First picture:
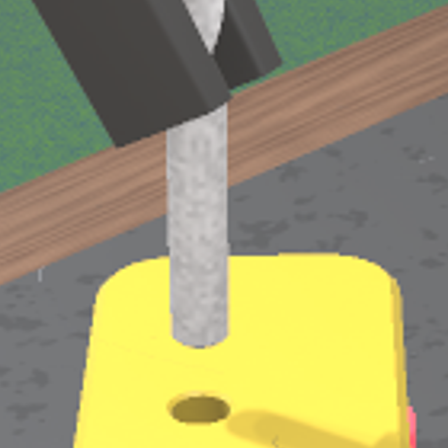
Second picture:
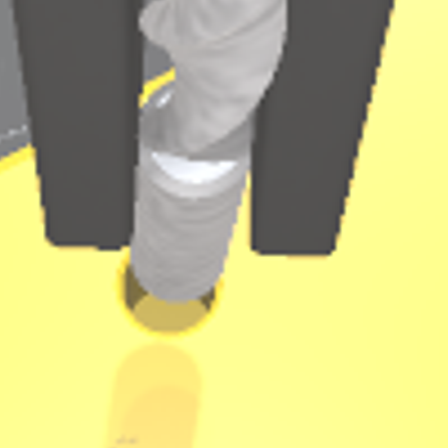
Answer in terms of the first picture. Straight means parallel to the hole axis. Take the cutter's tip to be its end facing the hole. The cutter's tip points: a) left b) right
a
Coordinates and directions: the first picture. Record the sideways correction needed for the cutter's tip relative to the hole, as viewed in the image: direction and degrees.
Right, 2°
